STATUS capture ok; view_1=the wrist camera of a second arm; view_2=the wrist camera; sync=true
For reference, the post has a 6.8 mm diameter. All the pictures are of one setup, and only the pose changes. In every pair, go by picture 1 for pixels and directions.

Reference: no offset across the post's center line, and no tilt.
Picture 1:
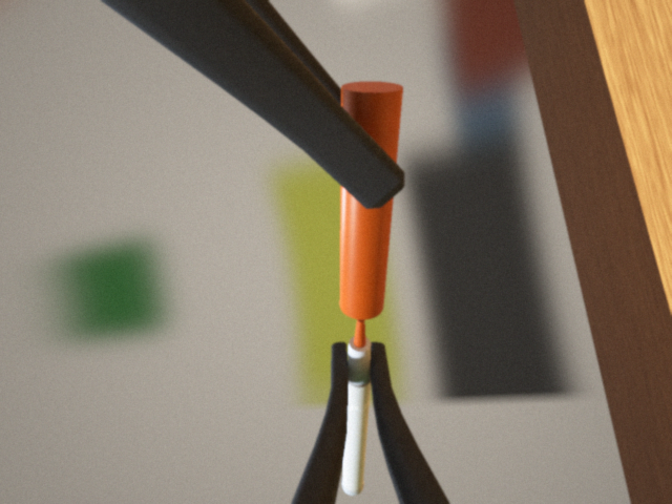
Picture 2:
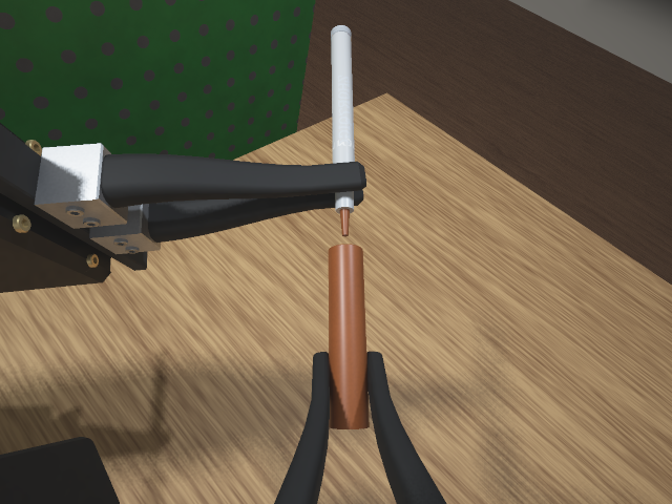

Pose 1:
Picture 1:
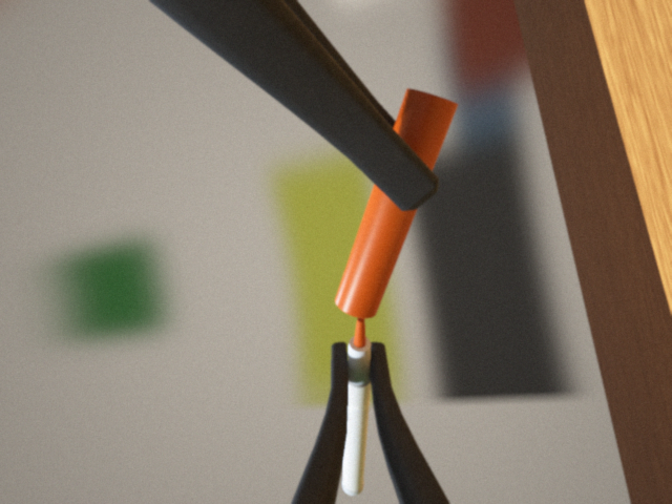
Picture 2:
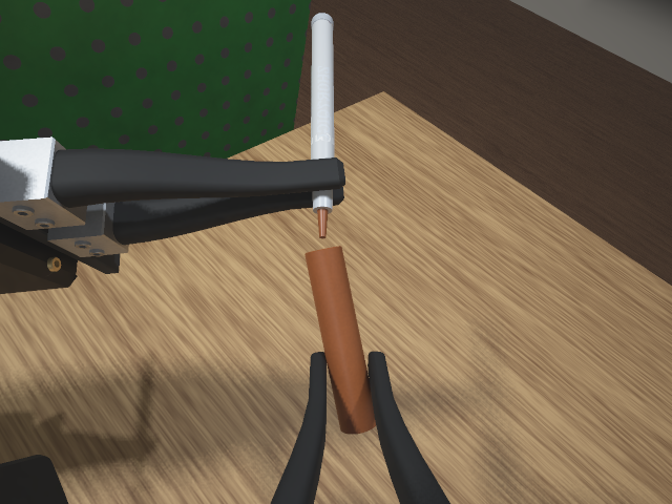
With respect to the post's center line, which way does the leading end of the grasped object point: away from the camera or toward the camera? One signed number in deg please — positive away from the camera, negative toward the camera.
-13
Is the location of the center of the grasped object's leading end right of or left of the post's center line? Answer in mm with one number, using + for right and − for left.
-2
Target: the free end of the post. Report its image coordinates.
(361, 319)
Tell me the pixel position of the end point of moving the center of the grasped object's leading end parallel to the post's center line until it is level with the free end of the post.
(355, 319)
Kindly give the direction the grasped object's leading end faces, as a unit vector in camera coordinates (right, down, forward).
[-0.29, 0.89, 0.35]

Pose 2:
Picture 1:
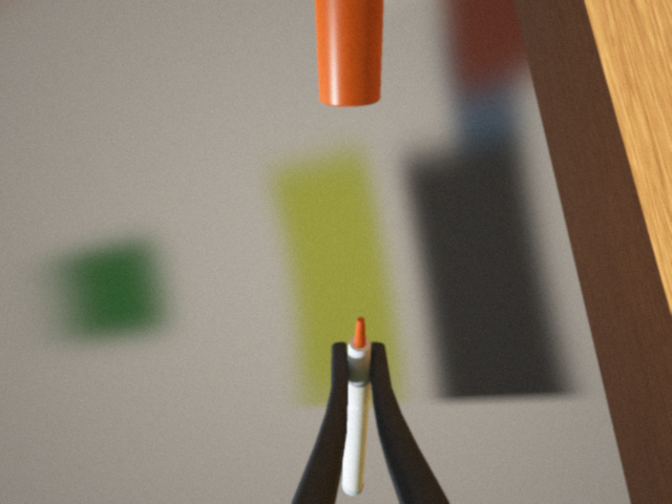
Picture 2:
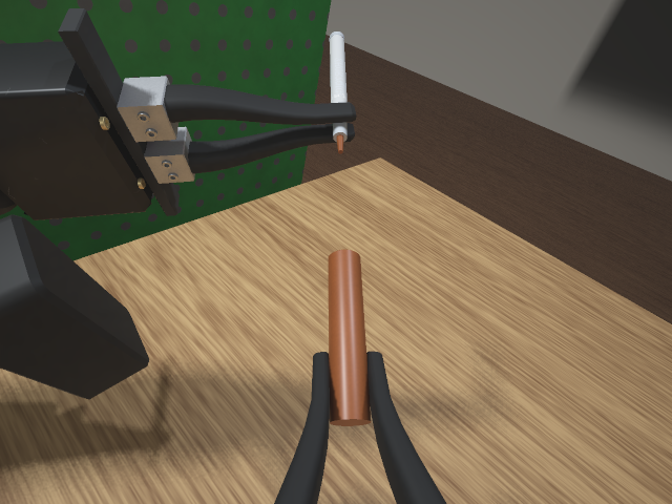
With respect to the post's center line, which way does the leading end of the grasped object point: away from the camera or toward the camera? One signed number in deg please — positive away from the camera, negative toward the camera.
0
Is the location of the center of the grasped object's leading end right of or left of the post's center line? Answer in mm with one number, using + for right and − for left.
-4
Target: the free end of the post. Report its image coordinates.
(361, 319)
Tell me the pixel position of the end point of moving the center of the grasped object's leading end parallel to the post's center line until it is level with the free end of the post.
(345, 320)
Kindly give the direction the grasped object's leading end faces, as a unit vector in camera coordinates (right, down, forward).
[0.03, 0.84, 0.55]

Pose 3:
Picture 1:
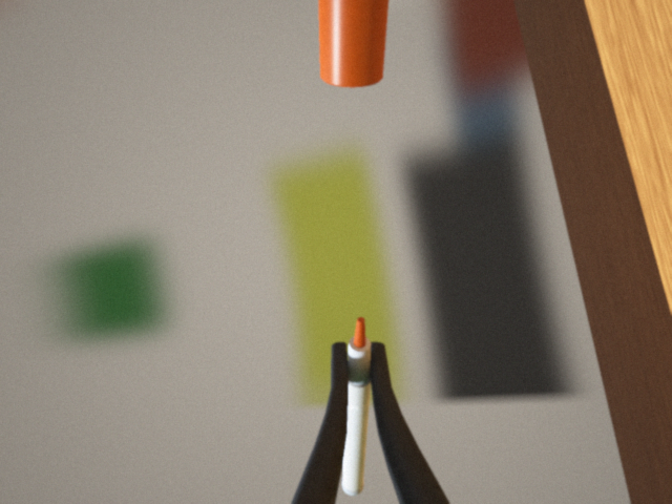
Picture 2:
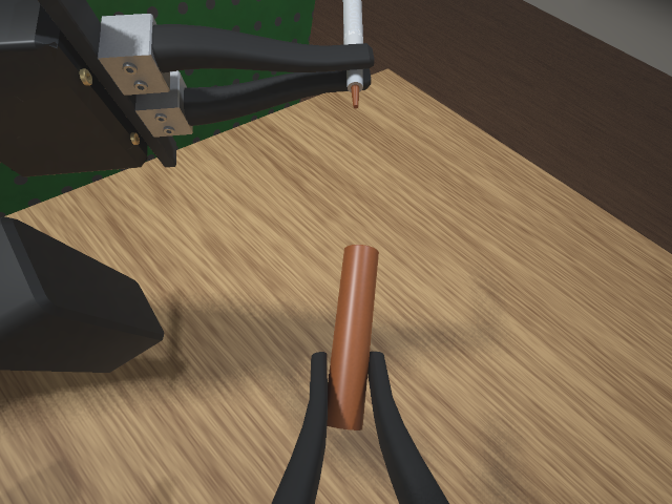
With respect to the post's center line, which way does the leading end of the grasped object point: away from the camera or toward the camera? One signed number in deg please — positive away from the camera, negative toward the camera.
8
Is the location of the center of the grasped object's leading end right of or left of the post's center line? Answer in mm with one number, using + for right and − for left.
-4
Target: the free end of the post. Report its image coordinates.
(361, 319)
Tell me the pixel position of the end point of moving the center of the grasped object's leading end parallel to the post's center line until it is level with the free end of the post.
(346, 319)
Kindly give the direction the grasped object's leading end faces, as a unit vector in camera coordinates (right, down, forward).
[0.00, 0.76, 0.65]
